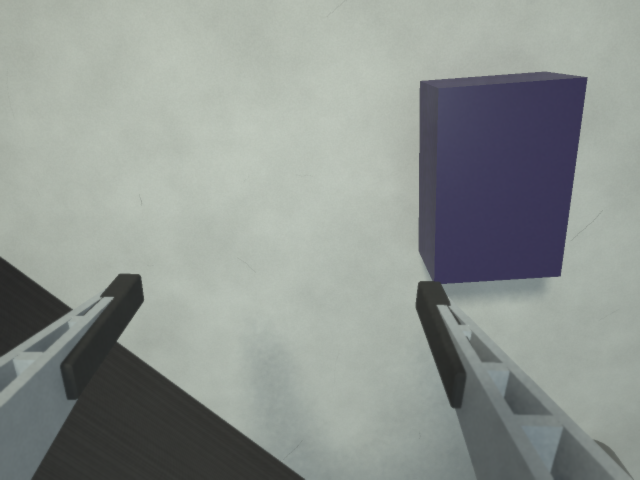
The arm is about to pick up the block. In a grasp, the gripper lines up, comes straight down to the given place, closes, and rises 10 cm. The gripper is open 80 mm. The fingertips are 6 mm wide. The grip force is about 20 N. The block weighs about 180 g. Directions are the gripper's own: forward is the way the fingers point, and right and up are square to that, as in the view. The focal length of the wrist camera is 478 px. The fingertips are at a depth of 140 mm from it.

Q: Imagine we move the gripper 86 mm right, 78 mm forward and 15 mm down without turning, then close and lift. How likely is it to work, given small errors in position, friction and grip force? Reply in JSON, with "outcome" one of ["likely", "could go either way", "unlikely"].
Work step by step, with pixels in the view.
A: Open fingertips: (395, 240) and (568, 244)
Their height above the table: 34 mm
Way in: clear.
The fingers overlap it by 5 mm from their tips.
Width at the pads: 58 mm
Once gripped, the pads press on it head-on.
Weight: about 180 g
Center of mass: (489, 177), 26 mm horizontally from the middle of where it's gripped
The pads can hold that.
Answer: {"outcome": "likely"}

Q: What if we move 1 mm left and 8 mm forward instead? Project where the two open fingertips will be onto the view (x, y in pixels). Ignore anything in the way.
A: (147, 275) and (407, 282)

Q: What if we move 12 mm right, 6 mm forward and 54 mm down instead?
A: (202, 417) and (431, 422)

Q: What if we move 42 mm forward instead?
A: (182, 233) and (395, 239)

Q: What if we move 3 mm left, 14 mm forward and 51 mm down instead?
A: (163, 394) and (385, 399)

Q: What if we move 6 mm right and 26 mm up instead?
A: (153, 203) and (447, 210)

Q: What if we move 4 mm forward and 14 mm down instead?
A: (153, 322) and (408, 328)

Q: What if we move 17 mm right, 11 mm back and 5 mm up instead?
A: (192, 292) and (489, 299)
